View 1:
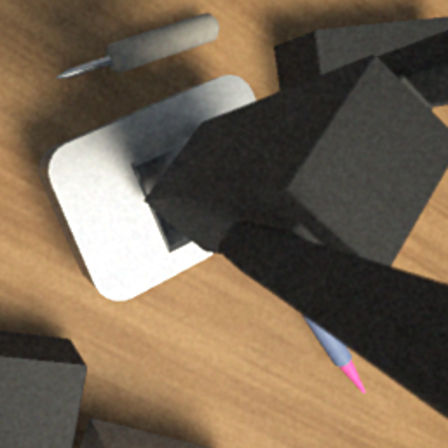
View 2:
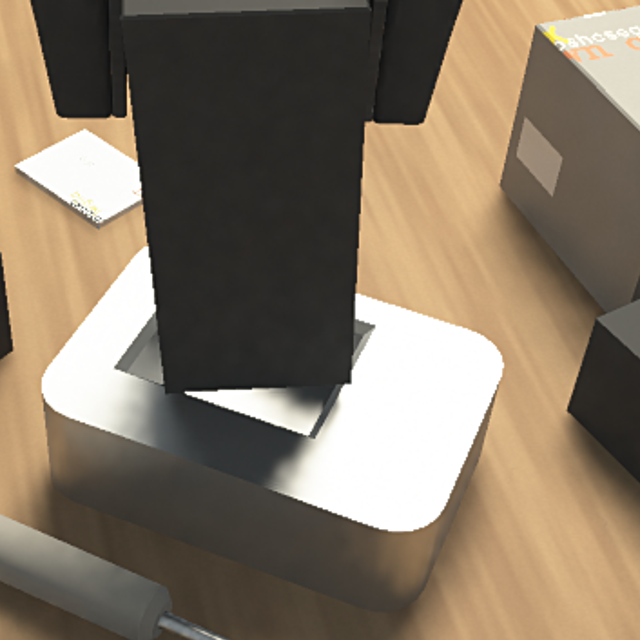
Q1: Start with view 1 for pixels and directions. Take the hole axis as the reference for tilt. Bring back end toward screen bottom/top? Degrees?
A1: Toward screen bottom, 5.4°
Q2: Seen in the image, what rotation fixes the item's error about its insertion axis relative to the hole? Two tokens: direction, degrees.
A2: clockwise 26.5
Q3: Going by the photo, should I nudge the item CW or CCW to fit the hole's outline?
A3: Nudge it 26.5° CW.
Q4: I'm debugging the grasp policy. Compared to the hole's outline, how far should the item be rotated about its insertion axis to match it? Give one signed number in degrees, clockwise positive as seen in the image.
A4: 26.5°
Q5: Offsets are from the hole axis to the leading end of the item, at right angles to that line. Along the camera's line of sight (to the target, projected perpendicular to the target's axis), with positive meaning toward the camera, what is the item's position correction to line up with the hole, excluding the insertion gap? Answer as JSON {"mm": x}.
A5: {"mm": -1.1}
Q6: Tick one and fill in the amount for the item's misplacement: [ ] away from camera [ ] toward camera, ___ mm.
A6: Toward camera, 1.1 mm
